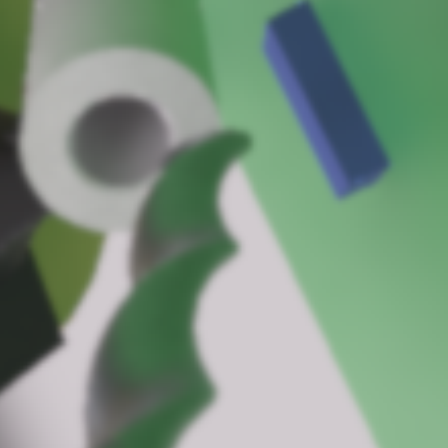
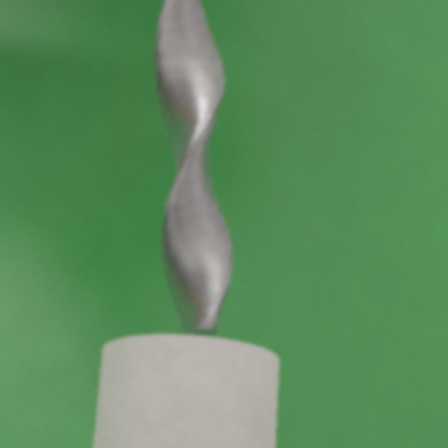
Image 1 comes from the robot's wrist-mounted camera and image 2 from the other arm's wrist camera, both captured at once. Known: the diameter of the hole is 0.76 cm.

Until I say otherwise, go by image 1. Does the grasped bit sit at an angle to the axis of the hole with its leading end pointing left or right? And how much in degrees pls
8 deg right
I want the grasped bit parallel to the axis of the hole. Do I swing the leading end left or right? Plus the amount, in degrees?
8 deg left
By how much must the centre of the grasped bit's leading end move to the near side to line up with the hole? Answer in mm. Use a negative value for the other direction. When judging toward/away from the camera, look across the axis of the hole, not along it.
-0.4
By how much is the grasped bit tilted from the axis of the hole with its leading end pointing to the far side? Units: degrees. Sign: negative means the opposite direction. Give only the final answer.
5
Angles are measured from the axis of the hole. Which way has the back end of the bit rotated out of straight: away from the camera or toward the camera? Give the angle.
Toward the camera, 5°
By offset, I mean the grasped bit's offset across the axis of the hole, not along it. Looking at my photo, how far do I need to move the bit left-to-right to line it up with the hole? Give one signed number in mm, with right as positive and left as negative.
-6.2 mm
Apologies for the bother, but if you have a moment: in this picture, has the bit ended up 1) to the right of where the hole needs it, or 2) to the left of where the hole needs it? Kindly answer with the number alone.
1
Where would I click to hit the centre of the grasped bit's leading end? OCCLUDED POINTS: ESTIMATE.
(206, 153)
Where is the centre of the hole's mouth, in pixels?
(121, 144)
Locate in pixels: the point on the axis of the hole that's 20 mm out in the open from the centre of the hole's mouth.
(124, 284)
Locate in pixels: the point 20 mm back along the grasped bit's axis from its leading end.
(177, 279)
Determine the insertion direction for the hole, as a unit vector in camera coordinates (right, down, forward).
[0.06, -0.60, 0.80]
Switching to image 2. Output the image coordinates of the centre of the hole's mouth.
(190, 357)
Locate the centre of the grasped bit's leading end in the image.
(200, 333)
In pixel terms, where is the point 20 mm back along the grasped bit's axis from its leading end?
(191, 131)
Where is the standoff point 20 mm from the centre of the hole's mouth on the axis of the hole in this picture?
(205, 143)
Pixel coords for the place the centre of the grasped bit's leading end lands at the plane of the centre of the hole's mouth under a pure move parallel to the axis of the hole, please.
(198, 371)
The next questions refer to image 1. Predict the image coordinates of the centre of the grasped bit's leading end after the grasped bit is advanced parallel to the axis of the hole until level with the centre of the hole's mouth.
(203, 131)
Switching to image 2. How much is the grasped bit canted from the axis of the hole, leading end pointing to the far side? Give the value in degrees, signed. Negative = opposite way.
7
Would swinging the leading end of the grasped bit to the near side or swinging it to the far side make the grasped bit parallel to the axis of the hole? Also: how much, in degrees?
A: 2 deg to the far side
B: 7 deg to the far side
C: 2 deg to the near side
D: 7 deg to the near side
D
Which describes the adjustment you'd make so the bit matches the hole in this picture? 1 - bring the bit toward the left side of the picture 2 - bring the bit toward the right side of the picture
1
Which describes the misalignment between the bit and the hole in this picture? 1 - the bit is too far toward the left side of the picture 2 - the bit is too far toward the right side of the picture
2
